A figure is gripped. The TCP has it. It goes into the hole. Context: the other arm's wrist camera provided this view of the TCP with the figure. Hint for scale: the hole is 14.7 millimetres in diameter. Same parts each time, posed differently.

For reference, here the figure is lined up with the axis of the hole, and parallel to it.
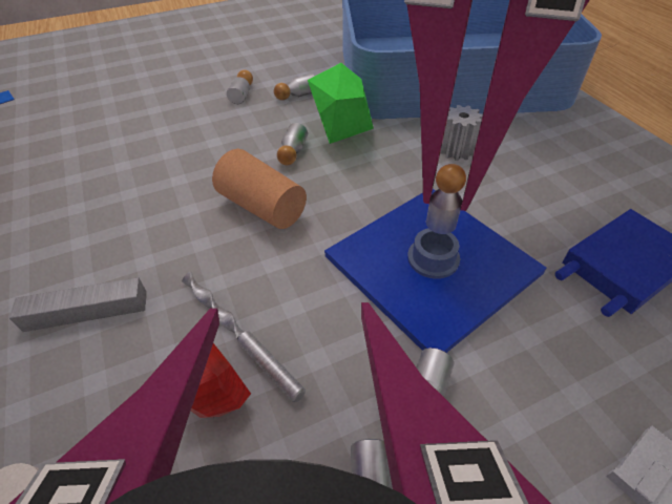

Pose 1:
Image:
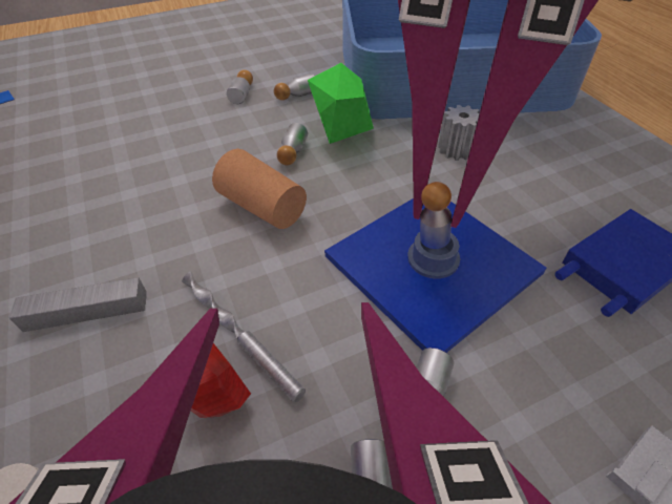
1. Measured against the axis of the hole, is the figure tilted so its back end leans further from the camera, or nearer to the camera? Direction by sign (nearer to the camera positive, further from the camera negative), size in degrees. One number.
+4
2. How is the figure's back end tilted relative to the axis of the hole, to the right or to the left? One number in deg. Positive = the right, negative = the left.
-7
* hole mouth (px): [436, 242]
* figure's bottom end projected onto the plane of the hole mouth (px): [432, 249]

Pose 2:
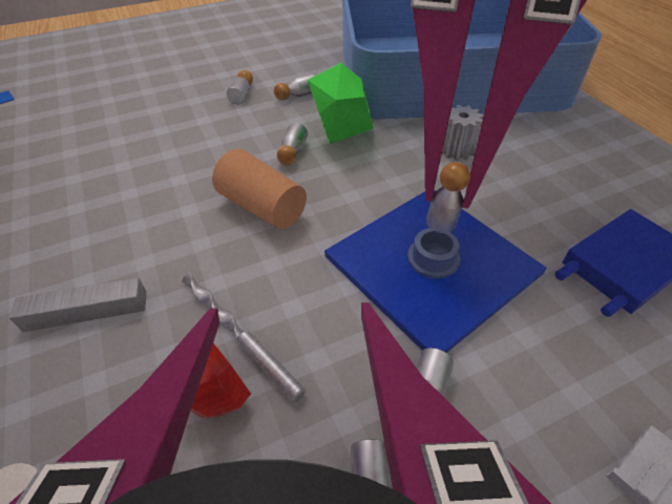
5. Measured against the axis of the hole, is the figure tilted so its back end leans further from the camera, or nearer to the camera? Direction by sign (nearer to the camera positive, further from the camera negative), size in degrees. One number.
-3
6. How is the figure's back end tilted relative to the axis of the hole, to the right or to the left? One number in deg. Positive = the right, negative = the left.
+3
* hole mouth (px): [436, 242]
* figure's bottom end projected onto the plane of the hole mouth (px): [436, 242]
